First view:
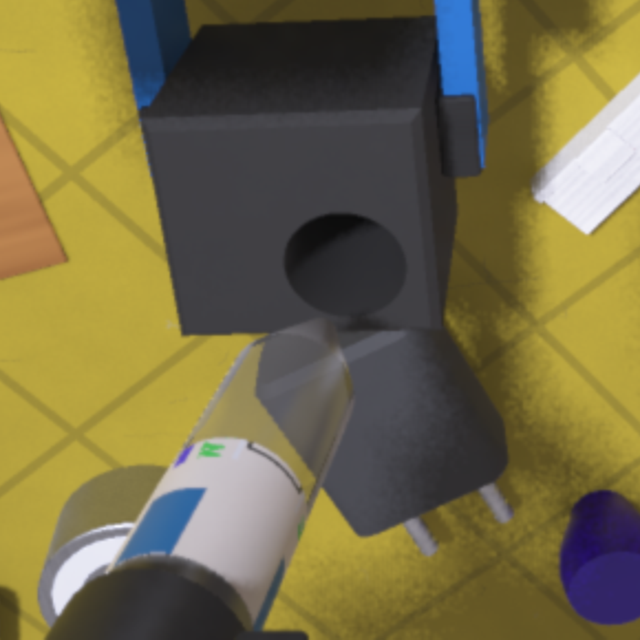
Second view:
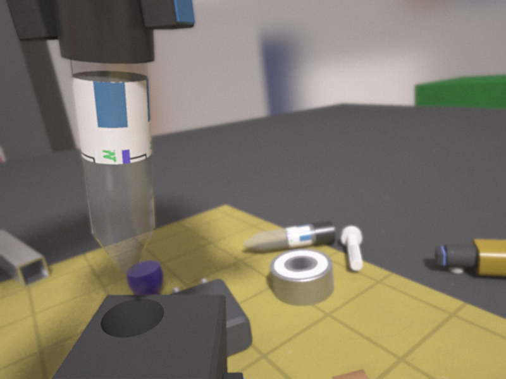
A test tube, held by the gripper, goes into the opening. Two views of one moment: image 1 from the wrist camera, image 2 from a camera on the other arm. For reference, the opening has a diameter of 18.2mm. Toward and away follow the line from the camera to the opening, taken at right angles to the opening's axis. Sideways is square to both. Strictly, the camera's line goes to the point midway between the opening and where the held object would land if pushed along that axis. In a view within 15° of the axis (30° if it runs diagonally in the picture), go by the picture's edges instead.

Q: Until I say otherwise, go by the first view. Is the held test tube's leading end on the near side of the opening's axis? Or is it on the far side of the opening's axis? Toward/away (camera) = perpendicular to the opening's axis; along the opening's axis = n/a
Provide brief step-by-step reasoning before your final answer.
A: The first view: tip at (321,330), opening at (345,265)
The second view: tip at (127,270), opening at (133,316)
Let g be the gap along the axis, d the offset away from the first view's camera, and s the offset to the right in the first view
s ≈ -0.7 mm
In the first view it looks 9.0 mm out along the axis: 0.58 g + 0.81 d = 9.0
In the second view it looks 12.8 mm out along the axis: 0.82 g + 0.44 d + 0.37 s = 12.8
Solving: g = 16.2 mm, d = -0.5 mm
Answer: Near side
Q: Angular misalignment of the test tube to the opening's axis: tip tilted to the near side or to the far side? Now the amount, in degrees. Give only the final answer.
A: Far side, 6°
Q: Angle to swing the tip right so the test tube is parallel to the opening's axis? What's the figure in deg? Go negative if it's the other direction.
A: -7
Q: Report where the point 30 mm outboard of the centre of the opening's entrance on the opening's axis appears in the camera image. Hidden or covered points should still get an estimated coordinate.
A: (307,405)
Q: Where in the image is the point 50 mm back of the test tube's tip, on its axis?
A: (185,600)
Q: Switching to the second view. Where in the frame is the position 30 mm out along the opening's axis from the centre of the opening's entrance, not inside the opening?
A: (122,224)
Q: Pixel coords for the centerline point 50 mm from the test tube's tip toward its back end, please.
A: (112,91)
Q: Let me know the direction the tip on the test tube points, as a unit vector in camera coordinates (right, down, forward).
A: [-0.08, 0.90, 0.42]
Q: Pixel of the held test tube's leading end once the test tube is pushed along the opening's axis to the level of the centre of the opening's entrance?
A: (133,318)
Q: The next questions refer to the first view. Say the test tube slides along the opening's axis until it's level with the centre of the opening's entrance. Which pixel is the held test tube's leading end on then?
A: (341,260)
